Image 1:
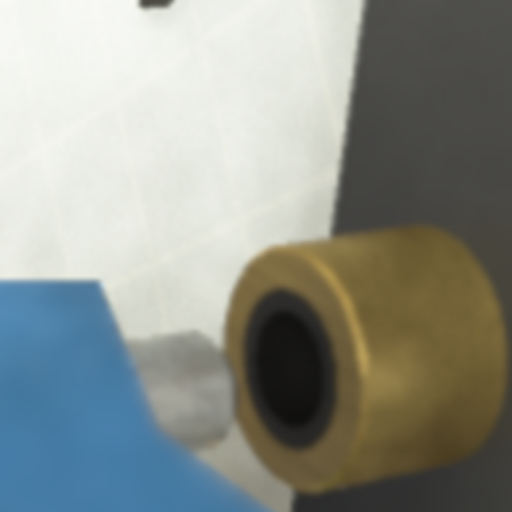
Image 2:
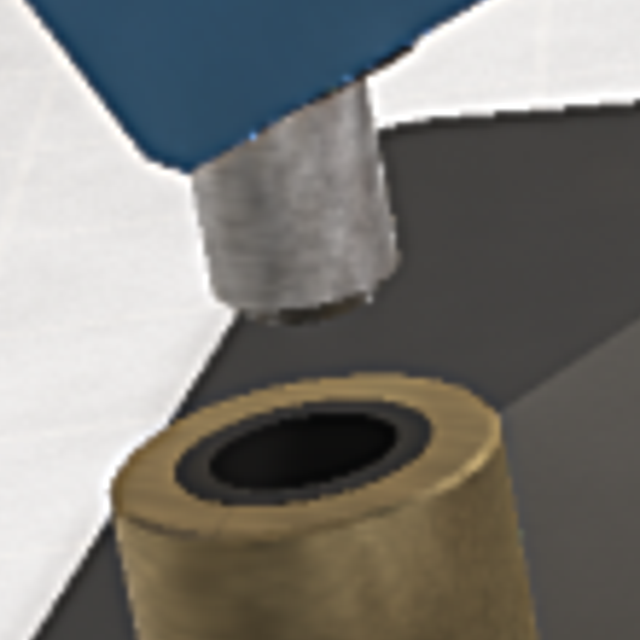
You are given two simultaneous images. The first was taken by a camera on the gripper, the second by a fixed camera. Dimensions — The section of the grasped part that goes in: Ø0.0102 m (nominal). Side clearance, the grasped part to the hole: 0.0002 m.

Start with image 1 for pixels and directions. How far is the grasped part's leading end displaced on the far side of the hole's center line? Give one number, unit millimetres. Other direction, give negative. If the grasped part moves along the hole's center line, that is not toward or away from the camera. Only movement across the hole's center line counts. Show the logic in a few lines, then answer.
Image 1: tip at (214, 387), hole at (288, 369)
Image 2: tip at (309, 299), hole at (304, 451)
Let g be the gap along the axis, d the offset away from image 1's camera, and s the offset downward in image 1
s ≈ 0.5 mm
In image 1 it looks 6.3 mm out along the axis: 0.83 g + 0.56 d = 6.3
In image 2 it looks 1.8 mm across the axis (right is positive): -0.97 d - 0.23 s = 1.8
Solving: g = 8.9 mm, d = -2.0 mm
Final answer: -2.0
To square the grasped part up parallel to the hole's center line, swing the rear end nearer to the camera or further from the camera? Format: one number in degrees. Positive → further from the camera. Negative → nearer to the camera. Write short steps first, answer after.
If it were straight, the grasped part would be seen about 58° from end-on
It's seen about 58° from end-on
Its rear end leans 58 - 58 = 0°
Final answer: 0
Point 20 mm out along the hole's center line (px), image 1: (89, 403)
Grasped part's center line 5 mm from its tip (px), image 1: (164, 396)
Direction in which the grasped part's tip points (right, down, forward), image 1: [0.88, -0.17, 0.44]
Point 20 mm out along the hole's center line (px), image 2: (240, 109)
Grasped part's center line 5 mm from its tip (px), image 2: (294, 213)
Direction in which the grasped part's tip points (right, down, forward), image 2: [0.13, 0.93, 0.34]
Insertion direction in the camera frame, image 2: [0.13, 0.93, 0.34]
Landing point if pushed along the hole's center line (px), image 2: (337, 451)
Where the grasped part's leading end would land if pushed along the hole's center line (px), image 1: (302, 372)
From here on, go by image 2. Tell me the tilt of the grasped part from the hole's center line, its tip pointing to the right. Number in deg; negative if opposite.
0
